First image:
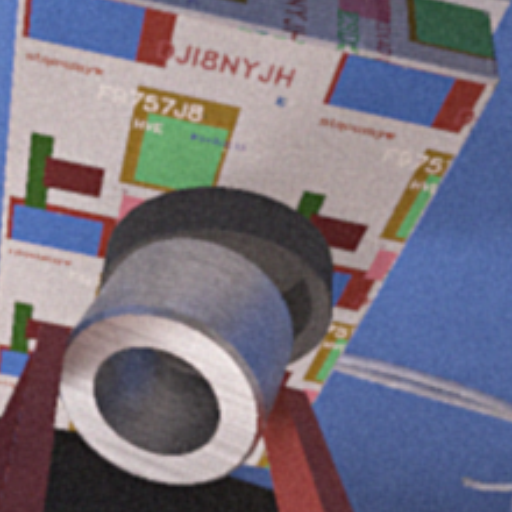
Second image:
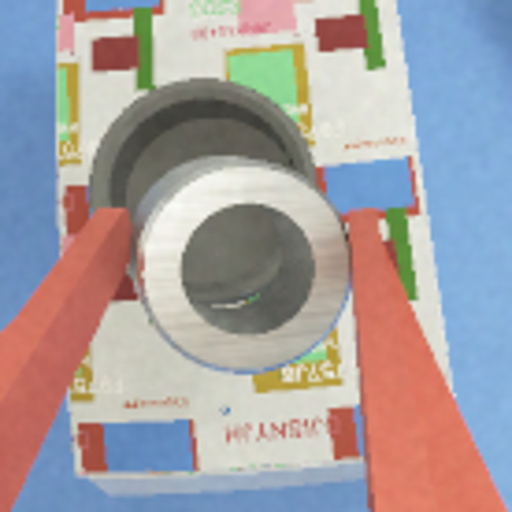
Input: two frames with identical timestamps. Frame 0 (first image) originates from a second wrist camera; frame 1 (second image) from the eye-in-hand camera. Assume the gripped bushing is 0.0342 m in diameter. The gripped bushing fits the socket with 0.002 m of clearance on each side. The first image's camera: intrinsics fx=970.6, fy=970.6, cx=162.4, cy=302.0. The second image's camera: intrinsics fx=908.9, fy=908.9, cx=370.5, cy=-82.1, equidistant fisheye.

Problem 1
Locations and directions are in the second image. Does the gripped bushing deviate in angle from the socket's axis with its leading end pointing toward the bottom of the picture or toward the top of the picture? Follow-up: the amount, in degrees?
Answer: 14 deg up
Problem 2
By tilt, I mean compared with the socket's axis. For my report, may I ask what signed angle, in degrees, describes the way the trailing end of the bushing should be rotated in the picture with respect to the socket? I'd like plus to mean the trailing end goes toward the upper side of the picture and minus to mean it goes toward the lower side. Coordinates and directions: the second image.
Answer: +14°
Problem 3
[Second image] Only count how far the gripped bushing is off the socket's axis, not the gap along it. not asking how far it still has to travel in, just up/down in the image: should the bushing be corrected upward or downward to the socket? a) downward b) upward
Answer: b
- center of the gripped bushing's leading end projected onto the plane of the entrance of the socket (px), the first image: (204,256)
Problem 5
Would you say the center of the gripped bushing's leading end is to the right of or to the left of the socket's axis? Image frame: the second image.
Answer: right
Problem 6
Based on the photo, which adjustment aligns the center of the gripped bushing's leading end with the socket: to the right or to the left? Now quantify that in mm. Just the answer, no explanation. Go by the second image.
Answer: 7.1 mm left
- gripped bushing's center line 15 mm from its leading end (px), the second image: (239,263)
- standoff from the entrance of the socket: 16.2 mm
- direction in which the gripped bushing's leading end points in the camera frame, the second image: [-0.32, 0.22, 0.92]
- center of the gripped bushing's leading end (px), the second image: (224,250)
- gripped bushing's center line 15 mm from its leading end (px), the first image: (170,375)
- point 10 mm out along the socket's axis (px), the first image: (209,352)
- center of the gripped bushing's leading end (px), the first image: (196,326)
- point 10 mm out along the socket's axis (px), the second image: (193,177)
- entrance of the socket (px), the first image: (213,311)
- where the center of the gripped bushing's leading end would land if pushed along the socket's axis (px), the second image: (233,261)
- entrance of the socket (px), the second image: (201,187)
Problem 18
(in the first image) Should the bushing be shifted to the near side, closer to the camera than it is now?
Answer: No
